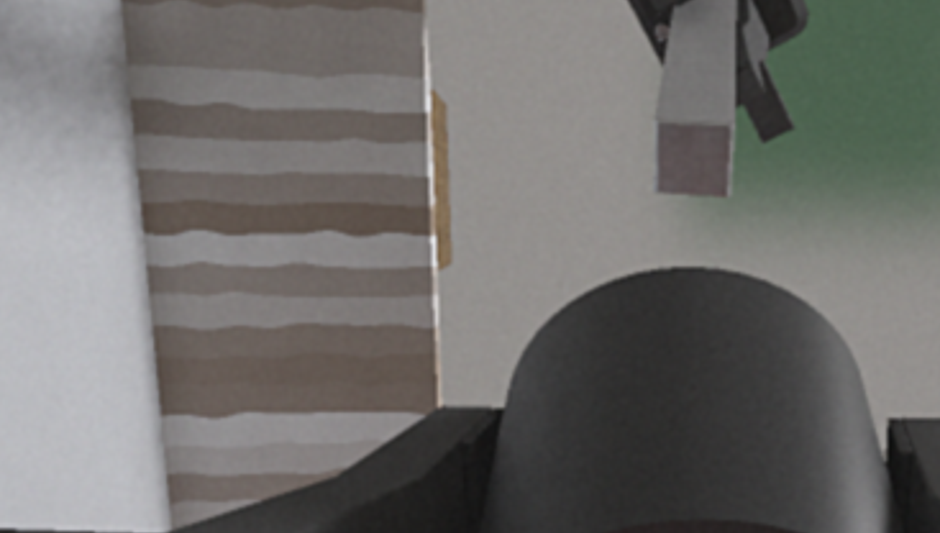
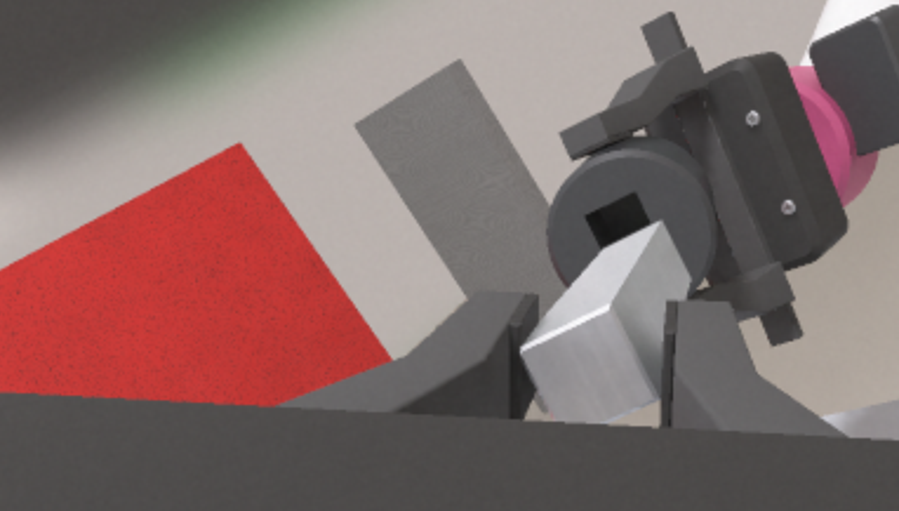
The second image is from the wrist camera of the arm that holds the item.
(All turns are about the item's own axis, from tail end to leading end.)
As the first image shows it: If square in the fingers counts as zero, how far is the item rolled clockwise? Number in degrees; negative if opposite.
29
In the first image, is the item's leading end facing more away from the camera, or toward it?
toward
